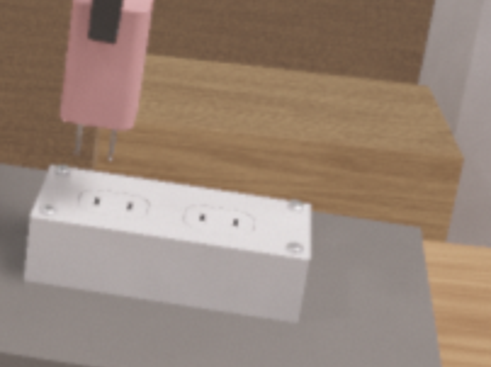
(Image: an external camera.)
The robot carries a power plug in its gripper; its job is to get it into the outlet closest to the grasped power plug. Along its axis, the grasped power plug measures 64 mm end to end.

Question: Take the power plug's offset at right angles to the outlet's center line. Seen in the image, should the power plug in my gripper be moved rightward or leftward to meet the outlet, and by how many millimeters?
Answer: Rightward, 9.6 mm
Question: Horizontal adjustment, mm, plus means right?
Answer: 9.6 mm
